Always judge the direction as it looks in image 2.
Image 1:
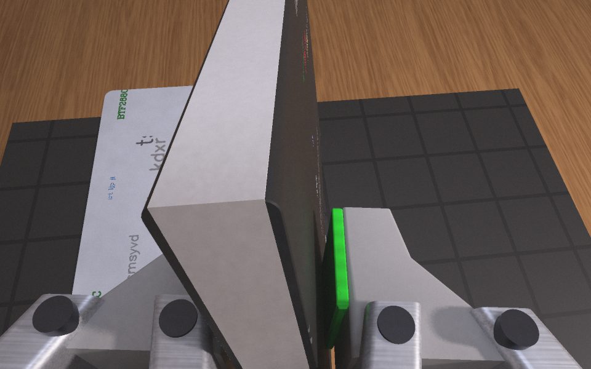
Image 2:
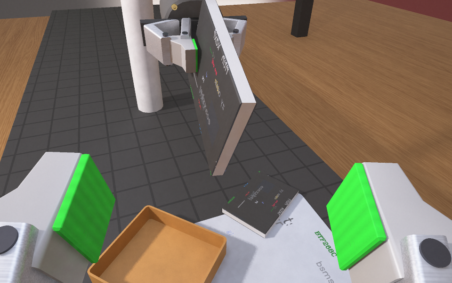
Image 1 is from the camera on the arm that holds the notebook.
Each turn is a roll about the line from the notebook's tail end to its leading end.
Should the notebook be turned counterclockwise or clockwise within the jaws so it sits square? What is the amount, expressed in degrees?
8.9° counterclockwise
